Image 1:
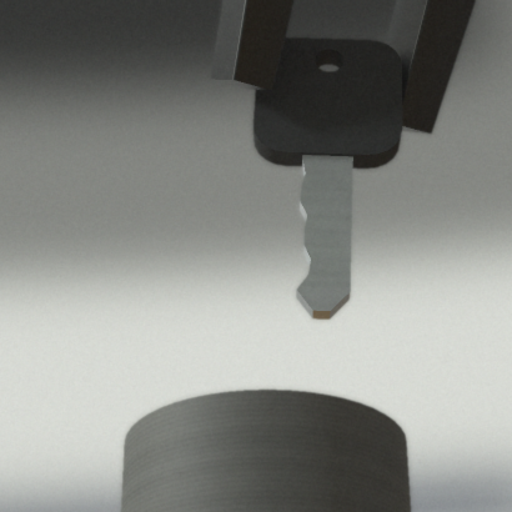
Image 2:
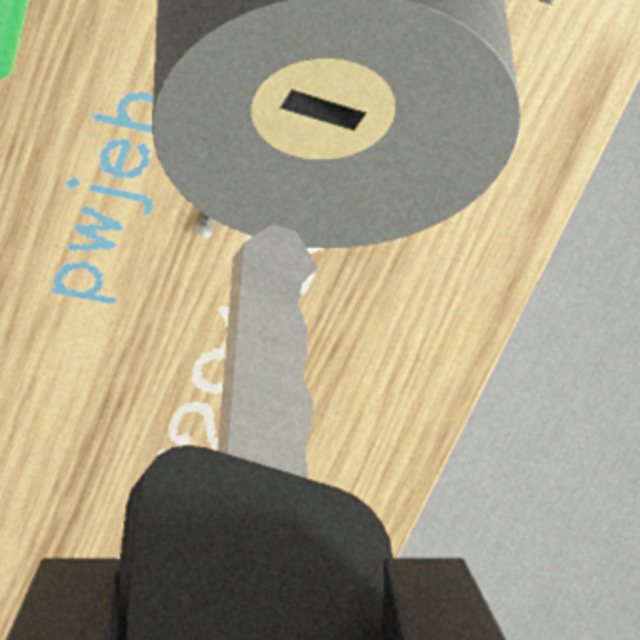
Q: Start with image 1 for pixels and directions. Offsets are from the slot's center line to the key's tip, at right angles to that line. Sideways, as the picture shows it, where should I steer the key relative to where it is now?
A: Further left

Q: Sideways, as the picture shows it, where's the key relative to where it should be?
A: Too far right

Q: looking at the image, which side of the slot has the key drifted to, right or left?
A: right

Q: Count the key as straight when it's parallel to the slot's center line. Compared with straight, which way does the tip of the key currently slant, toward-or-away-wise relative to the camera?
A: Toward the camera

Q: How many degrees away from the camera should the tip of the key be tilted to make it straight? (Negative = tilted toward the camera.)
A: 2°

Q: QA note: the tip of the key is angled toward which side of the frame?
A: Left
